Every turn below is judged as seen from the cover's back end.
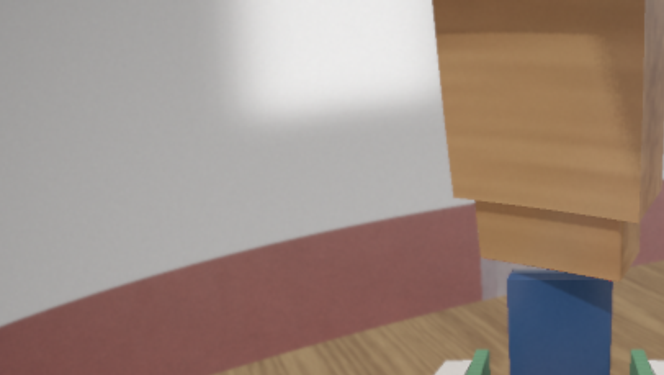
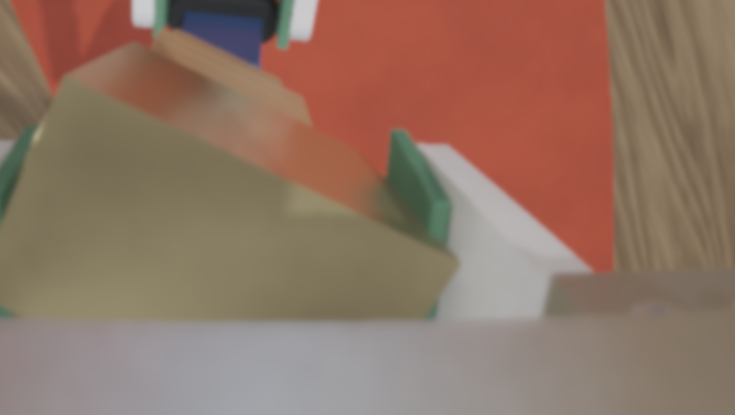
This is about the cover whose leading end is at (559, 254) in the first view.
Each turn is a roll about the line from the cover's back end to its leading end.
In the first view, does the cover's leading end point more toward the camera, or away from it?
away

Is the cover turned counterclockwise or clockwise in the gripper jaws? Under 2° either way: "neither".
clockwise
